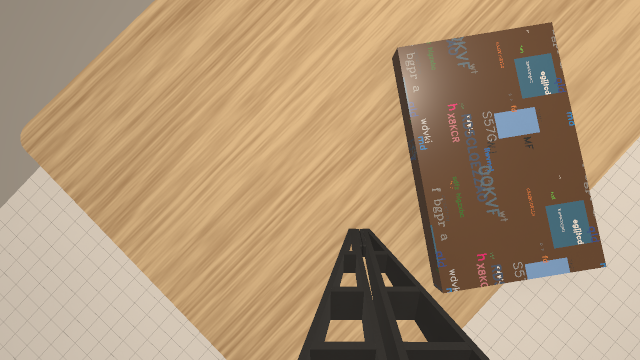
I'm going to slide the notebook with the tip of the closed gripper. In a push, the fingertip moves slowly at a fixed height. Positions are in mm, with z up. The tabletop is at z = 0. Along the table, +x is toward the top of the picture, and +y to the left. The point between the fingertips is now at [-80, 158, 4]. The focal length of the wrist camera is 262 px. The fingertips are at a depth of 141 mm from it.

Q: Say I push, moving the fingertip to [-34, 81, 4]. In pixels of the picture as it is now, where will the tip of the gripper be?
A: [499, 148]

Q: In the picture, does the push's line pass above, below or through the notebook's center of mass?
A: Through it

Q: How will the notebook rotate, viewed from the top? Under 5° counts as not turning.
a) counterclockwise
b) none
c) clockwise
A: b
